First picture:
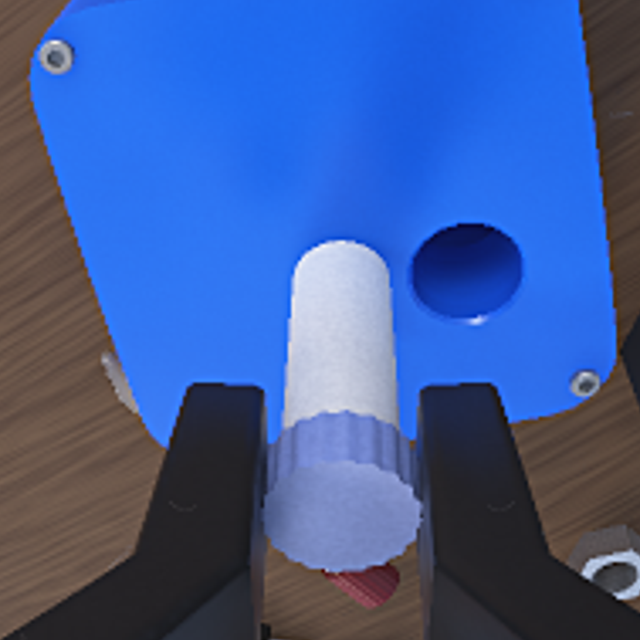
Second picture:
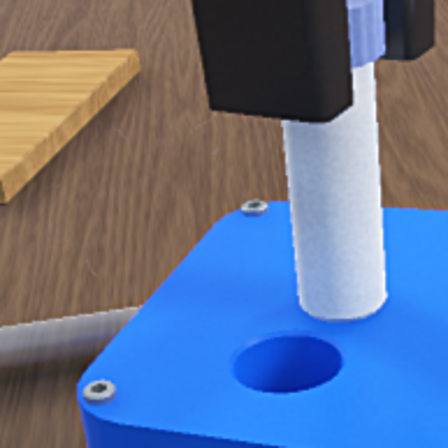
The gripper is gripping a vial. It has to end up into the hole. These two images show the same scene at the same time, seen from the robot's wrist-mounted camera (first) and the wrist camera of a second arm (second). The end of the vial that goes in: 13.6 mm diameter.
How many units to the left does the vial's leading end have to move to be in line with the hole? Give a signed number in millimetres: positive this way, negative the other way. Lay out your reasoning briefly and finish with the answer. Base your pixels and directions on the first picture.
Tip at x=341, y=278, hole at x=467, y=274
Gap along the axis ≈ 0.2 mm
Pushed straight in, it lands at x=341, y=278
Its miss has a component of 126.3 px to the left
Scale that way ≈ 7.06 px/mm
Offset = 126.3 / 7.06 = 17.9 mm
Answer: -17.9
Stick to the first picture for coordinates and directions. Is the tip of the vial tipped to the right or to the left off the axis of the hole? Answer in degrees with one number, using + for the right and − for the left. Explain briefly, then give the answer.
Tip at x=341, y=278
30 mm back along its center line: x=341, y=410
If it were straight, that would be at x=340, y=410
The difference has a component of 1.3 px to the right
At about 8.47 px/mm, that's 1.3 / 8.47 = 0.2 mm
Its rear end leans asin(0.2 / 30) = 0° that way
Answer: 0
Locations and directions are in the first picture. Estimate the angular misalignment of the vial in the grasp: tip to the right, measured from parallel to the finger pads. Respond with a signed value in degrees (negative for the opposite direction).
0
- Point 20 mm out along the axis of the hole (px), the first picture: x=482, y=356
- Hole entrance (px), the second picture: x=287, y=360
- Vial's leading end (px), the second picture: x=343, y=302
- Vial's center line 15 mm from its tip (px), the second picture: x=336, y=217
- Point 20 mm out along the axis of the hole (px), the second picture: x=274, y=238
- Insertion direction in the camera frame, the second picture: [0.10, 0.87, 0.49]
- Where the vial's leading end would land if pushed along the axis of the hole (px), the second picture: x=343, y=303
